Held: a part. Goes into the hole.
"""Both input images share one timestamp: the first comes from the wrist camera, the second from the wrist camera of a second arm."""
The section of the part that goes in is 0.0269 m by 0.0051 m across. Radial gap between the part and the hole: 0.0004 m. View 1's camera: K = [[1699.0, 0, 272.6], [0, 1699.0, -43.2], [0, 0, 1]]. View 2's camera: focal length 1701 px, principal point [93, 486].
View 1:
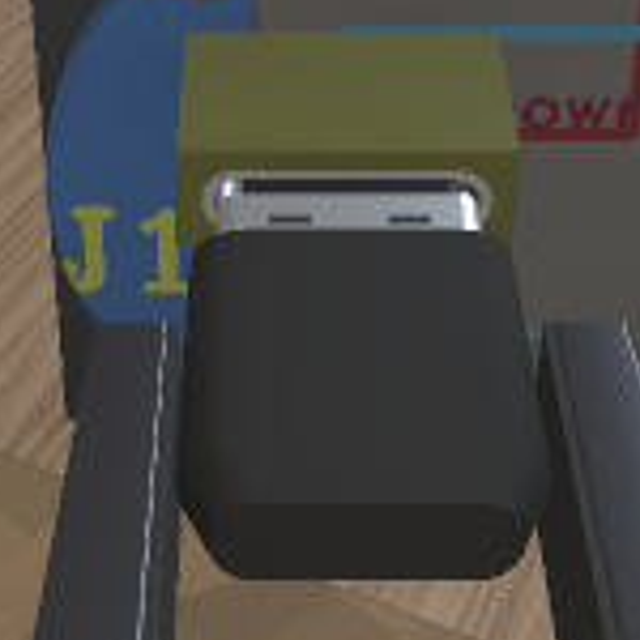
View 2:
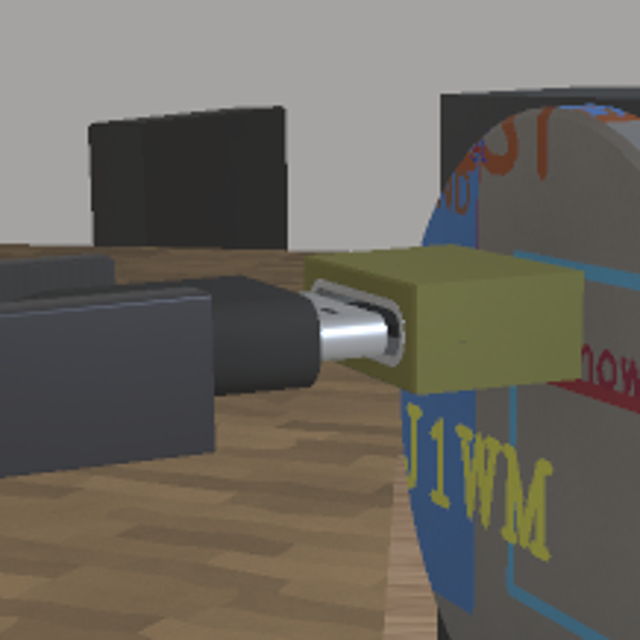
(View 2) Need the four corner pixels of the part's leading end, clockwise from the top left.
[303, 290], [387, 316], [387, 358], [304, 327]
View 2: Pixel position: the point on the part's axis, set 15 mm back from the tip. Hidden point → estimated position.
[232, 332]
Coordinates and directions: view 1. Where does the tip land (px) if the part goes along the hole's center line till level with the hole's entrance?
[347, 202]
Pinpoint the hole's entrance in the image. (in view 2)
[354, 320]
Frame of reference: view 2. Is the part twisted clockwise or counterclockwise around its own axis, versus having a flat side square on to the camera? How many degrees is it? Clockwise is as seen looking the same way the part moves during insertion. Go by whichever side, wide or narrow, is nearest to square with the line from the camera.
clockwise, 10 deg
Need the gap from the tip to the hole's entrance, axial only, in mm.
1.5 mm
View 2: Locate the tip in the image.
[343, 322]
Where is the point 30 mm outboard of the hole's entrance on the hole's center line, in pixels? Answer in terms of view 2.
[127, 340]
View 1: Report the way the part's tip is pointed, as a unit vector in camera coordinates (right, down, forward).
[0.00, -0.50, 0.86]
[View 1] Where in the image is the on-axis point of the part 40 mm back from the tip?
[365, 520]
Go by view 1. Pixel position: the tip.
[347, 211]
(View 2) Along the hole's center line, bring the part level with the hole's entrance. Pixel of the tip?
[354, 321]
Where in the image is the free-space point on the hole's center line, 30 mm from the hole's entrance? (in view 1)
[357, 416]
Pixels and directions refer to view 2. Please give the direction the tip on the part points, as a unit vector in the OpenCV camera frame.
[0.96, -0.11, 0.24]
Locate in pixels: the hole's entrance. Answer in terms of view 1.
[347, 202]
